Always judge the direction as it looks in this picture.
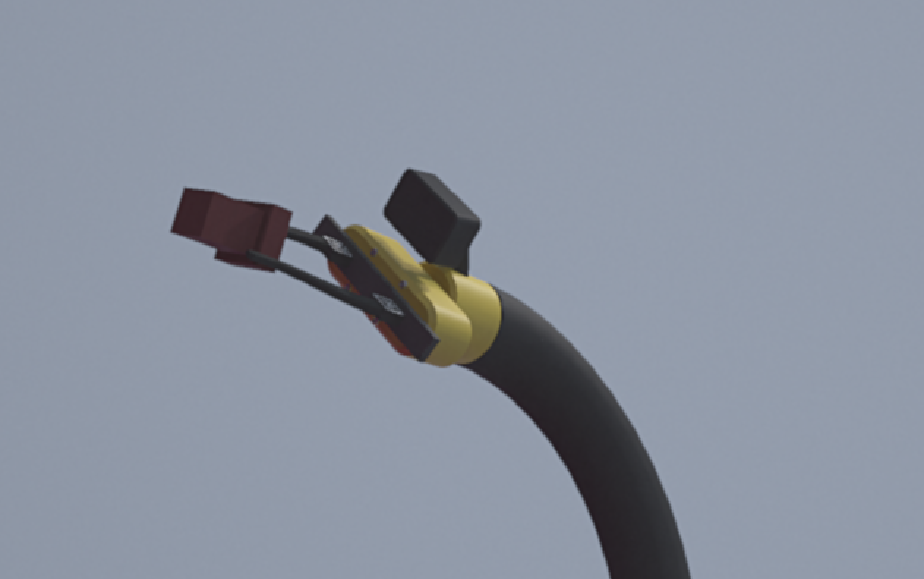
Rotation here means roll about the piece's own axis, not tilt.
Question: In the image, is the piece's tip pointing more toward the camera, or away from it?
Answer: toward
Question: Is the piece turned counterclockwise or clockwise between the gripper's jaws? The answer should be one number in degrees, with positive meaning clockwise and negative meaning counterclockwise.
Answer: -29
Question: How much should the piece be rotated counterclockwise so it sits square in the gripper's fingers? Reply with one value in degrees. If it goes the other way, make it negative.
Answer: -29
